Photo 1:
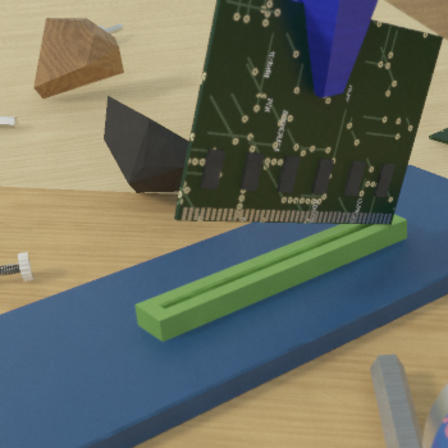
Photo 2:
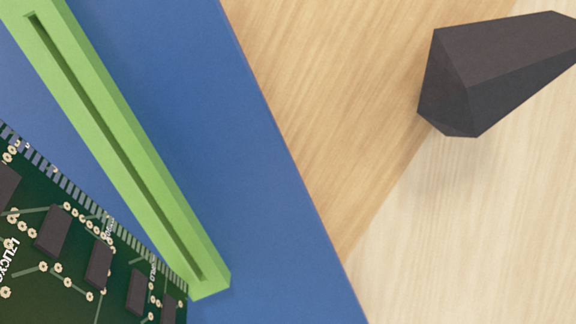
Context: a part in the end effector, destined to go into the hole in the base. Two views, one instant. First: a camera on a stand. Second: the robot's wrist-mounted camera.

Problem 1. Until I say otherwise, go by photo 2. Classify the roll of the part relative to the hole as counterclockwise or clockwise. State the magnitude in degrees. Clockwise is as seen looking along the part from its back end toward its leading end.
counterclockwise, 1°
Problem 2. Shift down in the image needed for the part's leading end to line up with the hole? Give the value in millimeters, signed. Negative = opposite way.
-3.5
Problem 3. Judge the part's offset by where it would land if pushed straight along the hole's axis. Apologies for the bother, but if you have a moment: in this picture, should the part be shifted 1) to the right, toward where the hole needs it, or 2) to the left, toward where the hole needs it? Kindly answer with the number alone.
1
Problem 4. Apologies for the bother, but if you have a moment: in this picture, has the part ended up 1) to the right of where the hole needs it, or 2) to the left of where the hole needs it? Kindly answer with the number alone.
2
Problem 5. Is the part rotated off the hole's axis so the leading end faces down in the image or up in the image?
up
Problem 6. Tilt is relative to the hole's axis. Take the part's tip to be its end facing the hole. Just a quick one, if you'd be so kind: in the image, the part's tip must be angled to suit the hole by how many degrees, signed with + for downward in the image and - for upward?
+18°
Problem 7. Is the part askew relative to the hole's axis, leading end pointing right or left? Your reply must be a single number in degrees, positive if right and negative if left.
-5
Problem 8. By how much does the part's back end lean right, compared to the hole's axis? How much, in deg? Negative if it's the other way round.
5
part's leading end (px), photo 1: [293, 222]
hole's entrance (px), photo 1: [281, 258]
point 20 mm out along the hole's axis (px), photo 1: [277, 200]
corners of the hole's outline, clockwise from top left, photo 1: [165, 303], [376, 218], [381, 220], [169, 305]
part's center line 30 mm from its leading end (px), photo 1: [316, 126]
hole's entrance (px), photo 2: [129, 168]
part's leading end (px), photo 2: [92, 202]
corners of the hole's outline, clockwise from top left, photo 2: [29, 23], [37, 19], [204, 277], [197, 280]
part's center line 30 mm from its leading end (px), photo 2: [56, 313]
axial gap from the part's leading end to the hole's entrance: 14.3 mm
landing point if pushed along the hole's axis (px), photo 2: [112, 179]
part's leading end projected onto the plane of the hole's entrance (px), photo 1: [296, 263]
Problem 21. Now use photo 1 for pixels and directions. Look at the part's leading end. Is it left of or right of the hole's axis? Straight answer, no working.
right
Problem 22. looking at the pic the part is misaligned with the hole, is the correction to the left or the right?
to the left
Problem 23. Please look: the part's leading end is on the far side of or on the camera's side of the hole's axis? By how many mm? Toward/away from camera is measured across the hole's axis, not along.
camera's side, 4.1 mm
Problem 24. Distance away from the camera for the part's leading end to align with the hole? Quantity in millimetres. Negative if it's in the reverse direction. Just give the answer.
4.1
